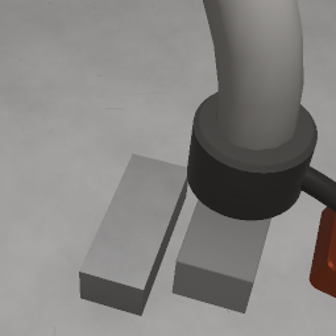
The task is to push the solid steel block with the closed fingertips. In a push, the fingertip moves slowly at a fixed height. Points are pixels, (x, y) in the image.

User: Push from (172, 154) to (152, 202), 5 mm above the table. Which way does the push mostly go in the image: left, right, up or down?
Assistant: down

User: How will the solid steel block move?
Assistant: It slides along with almost no turn.
